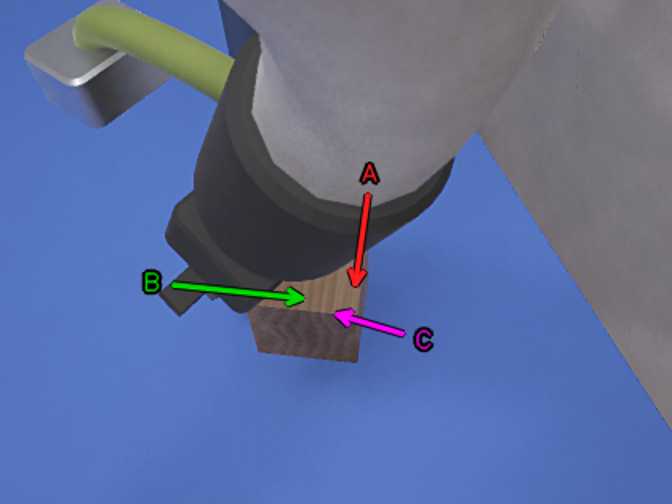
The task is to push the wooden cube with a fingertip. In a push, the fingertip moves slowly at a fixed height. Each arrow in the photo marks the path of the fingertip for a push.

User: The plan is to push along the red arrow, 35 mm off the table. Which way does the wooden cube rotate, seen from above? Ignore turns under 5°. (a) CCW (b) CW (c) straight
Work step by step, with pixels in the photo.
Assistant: The push goes from (367, 195) to (355, 284).
In the photo, it goes mostly down.
The center of mass is at (312, 289). Projected to the push's height, it's at (311, 284).
The push's line passes right of the center of mass.
Pushing down, right of the center of mass, turns it clockwise.
Answer: b
